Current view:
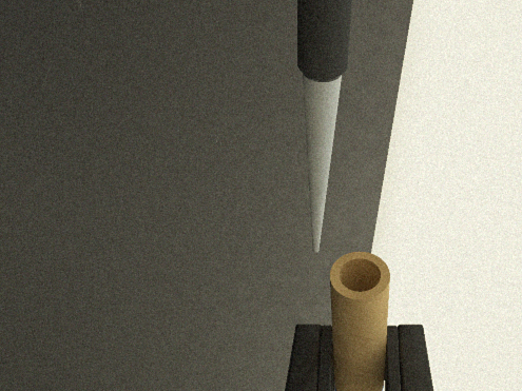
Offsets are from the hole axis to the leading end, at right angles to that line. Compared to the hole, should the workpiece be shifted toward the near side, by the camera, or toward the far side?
Toward the near side, 0.6 mm.
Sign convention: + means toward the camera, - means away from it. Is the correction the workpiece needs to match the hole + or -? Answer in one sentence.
The correction is +.
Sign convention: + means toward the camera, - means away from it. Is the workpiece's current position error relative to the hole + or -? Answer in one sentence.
The error is -.
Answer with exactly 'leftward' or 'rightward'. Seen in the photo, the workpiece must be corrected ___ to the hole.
rightward
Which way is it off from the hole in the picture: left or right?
Left
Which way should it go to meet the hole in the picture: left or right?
Right
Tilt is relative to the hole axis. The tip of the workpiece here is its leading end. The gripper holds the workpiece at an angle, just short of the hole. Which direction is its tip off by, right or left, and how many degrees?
Left, 4 degrees
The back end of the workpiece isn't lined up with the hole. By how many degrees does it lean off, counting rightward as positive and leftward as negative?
+4°
